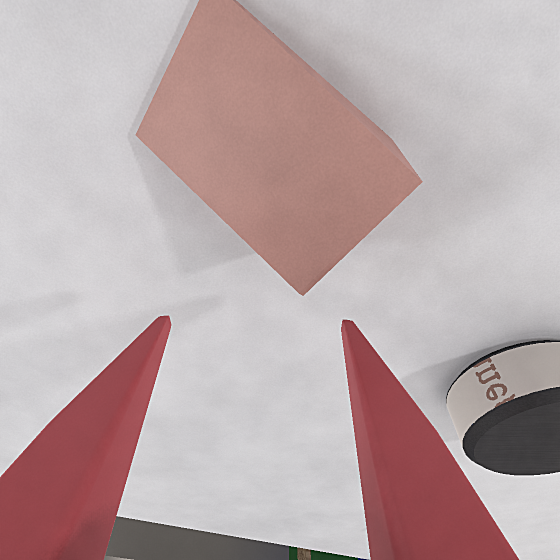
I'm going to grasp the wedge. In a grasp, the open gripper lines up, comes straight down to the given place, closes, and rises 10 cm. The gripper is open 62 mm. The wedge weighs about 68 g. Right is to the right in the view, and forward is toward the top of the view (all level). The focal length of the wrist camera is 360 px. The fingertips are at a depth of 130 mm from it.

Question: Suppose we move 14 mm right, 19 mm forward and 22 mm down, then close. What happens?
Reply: It slips out as the fingers close.

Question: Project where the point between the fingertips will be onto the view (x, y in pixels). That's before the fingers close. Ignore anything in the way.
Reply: (295, 246)

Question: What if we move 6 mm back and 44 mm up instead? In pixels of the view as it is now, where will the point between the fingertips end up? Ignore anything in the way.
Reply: (246, 451)
